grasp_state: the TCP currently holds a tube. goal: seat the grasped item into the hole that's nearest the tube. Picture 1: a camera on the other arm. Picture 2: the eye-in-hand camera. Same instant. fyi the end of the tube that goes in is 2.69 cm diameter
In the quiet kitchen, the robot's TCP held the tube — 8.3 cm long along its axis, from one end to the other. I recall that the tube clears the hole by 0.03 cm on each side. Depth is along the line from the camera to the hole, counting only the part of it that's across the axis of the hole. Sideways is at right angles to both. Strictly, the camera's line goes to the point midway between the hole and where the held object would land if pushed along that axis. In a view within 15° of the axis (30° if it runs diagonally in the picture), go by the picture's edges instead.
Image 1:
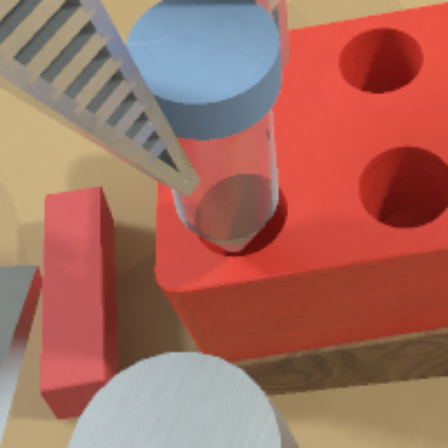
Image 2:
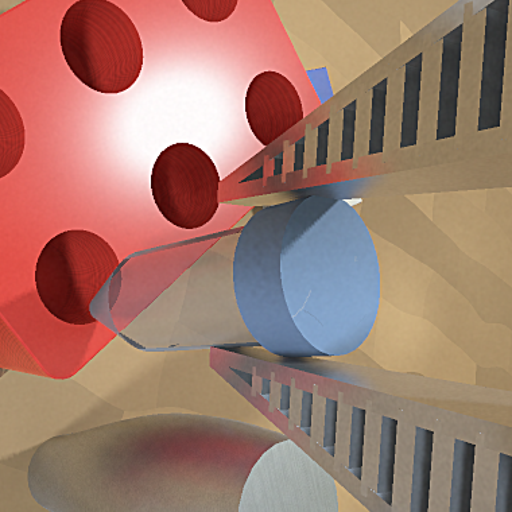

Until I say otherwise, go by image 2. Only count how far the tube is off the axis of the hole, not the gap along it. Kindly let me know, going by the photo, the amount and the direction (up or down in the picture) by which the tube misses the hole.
Down, 9 mm
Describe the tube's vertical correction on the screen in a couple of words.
Move it up
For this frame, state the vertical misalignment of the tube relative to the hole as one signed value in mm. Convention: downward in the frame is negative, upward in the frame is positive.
-9 mm
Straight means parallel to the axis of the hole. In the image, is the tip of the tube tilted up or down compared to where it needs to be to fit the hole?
down
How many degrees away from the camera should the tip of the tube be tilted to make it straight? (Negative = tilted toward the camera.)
6°
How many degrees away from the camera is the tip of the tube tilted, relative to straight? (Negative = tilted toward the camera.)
-6°
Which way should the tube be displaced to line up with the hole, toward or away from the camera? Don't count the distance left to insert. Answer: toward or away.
toward
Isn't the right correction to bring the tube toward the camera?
Yes
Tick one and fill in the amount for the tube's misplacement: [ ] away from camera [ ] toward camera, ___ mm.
Away from camera, 4 mm
